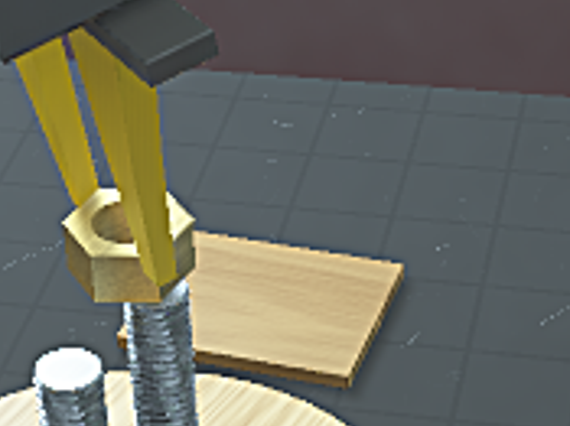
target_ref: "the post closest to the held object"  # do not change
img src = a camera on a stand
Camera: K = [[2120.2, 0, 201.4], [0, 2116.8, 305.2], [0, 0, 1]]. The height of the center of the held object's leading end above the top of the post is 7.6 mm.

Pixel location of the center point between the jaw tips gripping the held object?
(124, 242)

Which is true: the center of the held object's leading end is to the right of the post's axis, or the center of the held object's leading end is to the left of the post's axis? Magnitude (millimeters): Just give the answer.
Left, 5.2 mm

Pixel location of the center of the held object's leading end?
(131, 268)

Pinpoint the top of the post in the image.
(155, 287)

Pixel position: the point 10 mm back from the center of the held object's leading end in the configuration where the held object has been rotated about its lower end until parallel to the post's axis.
(128, 232)

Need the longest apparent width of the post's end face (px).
62 px

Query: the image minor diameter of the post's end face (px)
35 px

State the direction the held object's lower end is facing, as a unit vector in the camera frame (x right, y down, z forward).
[0.05, 0.78, 0.62]

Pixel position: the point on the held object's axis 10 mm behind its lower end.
(128, 233)

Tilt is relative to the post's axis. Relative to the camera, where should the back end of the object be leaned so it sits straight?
Away from the camera

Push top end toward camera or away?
away

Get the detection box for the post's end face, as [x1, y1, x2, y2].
[124, 269, 186, 305]

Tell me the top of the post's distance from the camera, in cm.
49.5 cm

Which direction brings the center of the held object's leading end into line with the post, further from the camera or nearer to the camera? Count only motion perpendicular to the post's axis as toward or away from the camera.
Further

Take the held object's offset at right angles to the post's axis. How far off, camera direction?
2.6 mm too close to the camera.

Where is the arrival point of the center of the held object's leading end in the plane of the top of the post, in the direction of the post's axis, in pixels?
(133, 295)
